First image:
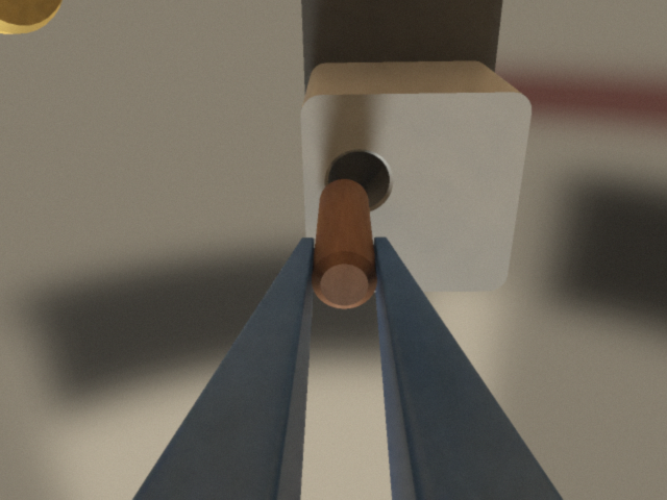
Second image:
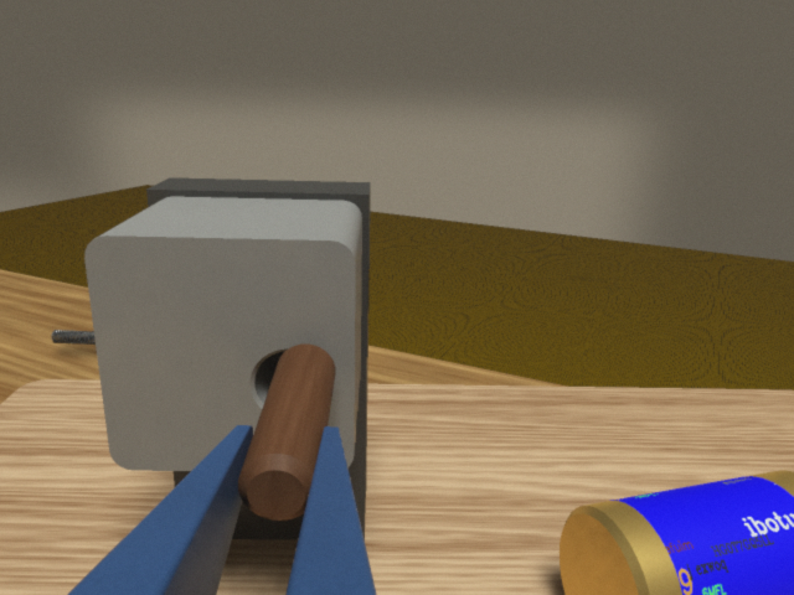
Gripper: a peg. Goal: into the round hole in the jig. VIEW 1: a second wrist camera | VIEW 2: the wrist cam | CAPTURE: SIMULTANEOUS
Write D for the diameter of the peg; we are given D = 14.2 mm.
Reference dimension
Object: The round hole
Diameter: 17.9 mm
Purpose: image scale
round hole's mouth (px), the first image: [358, 182]
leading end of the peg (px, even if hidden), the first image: [343, 200]
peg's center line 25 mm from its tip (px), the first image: [344, 235]
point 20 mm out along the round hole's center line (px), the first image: [361, 210]
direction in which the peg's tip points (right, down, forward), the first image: [0.02, -0.44, 0.90]
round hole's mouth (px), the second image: [290, 385]
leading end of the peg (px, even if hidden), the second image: [307, 366]
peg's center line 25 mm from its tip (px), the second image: [294, 419]
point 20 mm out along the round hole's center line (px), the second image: [277, 426]
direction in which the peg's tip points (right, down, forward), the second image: [-0.02, -0.35, 0.94]
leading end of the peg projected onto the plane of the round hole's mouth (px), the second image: [307, 366]
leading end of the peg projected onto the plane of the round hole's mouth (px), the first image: [343, 199]
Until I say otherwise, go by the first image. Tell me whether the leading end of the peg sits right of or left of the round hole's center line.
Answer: left
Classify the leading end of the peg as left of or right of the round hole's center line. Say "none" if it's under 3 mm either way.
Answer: left
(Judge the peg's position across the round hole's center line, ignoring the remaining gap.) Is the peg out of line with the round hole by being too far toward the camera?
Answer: No
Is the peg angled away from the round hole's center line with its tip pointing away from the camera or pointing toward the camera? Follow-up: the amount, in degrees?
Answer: away, 2°
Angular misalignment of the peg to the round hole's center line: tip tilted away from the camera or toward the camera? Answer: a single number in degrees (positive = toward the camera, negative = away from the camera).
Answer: -2
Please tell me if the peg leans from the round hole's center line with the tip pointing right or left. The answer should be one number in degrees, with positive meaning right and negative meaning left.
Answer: 0
